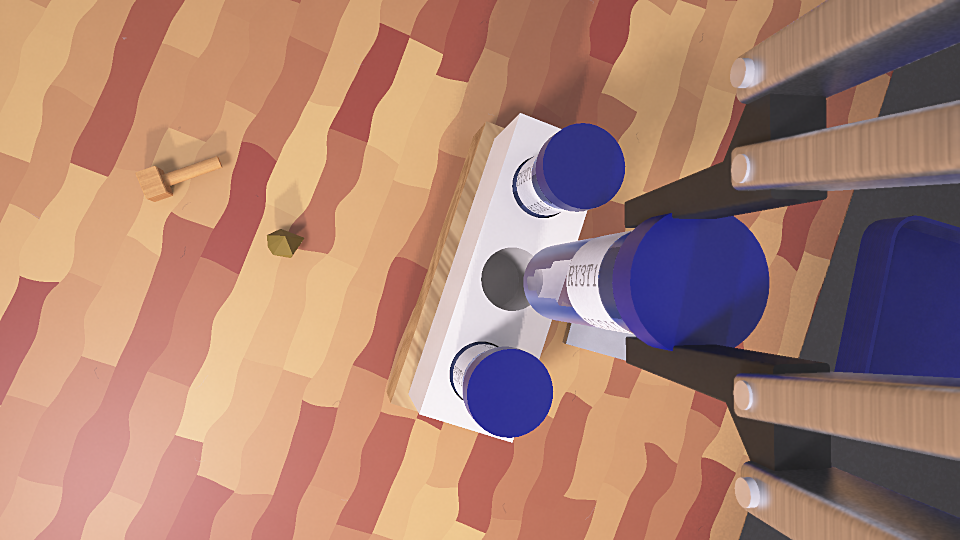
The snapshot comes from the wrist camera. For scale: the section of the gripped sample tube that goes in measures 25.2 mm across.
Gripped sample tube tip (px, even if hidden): [559, 282]
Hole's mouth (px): [512, 279]
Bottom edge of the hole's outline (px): [512, 311]
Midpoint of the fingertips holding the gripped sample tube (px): [644, 282]
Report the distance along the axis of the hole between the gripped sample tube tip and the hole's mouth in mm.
Unclear from nearly end-on: about 57 to 88 mm. A look from the side would settle it.
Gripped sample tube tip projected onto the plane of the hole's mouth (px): [515, 282]
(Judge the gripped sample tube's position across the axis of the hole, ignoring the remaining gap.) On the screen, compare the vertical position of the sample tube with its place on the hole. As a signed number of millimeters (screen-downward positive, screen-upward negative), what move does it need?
-1.5 mm
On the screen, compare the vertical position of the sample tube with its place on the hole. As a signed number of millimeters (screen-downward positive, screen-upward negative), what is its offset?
+1.5 mm
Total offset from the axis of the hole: 2.2 mm
